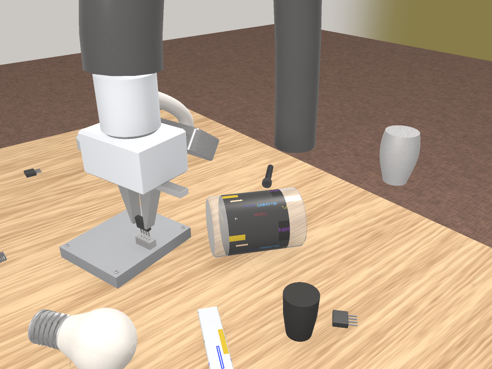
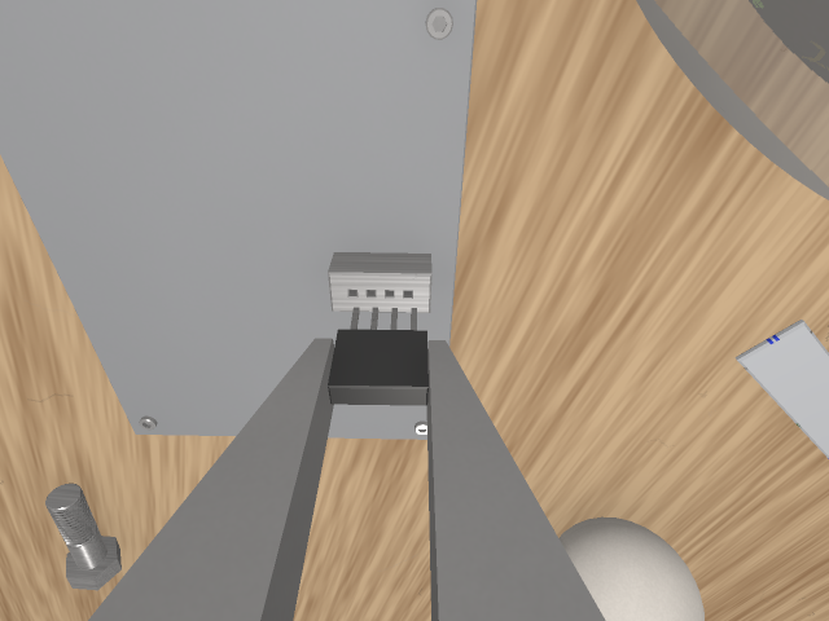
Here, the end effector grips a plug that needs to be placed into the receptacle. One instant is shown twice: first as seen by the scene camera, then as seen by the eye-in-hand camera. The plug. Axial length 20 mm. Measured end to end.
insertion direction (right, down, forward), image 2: [0.01, -0.57, 0.82]
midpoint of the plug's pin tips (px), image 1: (145, 234)
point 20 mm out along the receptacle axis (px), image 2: (372, 363)
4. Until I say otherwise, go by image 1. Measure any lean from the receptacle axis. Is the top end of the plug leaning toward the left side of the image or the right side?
Left side
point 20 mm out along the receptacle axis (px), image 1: (143, 220)
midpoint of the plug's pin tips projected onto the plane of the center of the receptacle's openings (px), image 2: (386, 296)
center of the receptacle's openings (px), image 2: (380, 294)
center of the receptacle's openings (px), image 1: (145, 237)
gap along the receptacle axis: 4.5 mm
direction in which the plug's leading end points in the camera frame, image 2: [0.01, -0.66, 0.75]
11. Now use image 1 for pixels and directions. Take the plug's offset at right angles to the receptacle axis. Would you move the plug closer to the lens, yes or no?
No
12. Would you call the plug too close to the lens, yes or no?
Yes
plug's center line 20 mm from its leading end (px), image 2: (378, 396)
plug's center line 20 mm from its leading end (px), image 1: (141, 218)
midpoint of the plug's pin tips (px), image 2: (385, 309)
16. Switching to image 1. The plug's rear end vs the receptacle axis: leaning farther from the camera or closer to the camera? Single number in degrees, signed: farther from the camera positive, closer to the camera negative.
-4
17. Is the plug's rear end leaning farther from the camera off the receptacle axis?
no
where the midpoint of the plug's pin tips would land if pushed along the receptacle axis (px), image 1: (145, 238)
